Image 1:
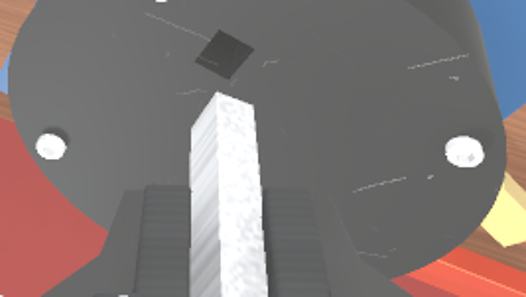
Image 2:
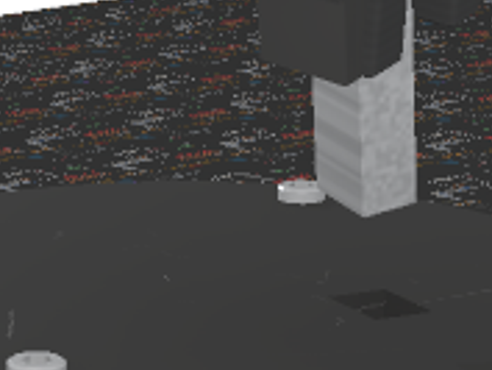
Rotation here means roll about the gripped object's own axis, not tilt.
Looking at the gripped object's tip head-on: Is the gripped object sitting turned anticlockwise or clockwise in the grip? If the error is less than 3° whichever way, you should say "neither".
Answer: Anticlockwise
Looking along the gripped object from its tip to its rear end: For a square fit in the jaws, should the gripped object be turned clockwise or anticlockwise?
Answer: Clockwise
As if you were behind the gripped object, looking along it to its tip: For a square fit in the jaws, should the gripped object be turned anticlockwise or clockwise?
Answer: Anticlockwise
